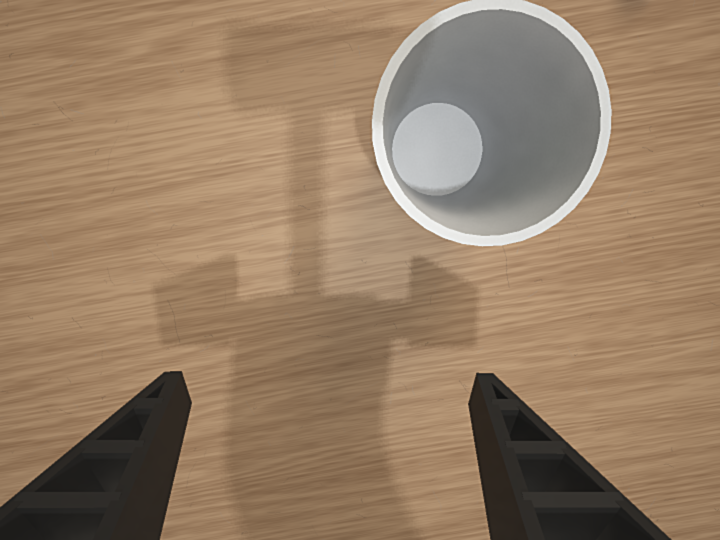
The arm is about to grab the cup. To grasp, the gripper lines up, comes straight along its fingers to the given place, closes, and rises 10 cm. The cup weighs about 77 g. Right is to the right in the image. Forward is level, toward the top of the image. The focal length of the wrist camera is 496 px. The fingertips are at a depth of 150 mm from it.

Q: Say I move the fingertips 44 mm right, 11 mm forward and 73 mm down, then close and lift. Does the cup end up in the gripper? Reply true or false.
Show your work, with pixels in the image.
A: Open fingertips: [339, 297] and [531, 299]
Their height above the table: 61 mm
Way in: clear.
Between the pads: nothing. They close 30 mm to the side of it.
Answer: false
